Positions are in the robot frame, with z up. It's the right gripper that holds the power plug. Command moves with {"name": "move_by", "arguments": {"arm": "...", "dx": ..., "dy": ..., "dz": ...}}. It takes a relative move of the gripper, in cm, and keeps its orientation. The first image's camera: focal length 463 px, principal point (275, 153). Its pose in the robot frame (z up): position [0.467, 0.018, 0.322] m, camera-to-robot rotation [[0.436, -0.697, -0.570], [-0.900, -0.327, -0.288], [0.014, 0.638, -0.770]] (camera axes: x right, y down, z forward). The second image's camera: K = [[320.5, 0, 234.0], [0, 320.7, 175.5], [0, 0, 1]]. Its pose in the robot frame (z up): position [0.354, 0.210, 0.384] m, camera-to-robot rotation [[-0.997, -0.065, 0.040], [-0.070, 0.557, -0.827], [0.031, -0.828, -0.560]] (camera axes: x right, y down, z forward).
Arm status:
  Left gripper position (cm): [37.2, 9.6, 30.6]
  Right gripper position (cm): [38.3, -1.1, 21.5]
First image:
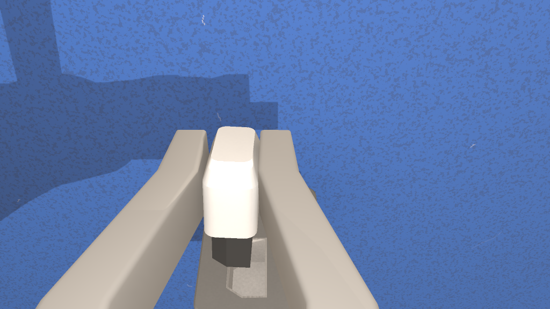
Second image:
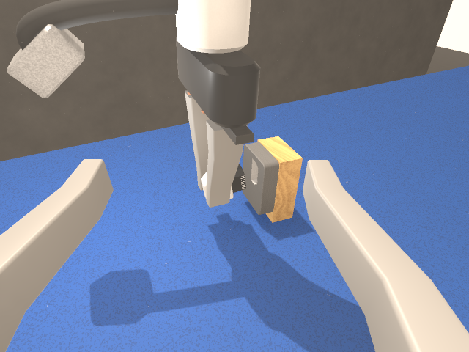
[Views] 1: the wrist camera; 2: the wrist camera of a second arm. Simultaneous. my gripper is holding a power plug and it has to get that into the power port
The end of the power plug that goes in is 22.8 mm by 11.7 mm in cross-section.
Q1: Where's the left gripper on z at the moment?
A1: 30.6 cm
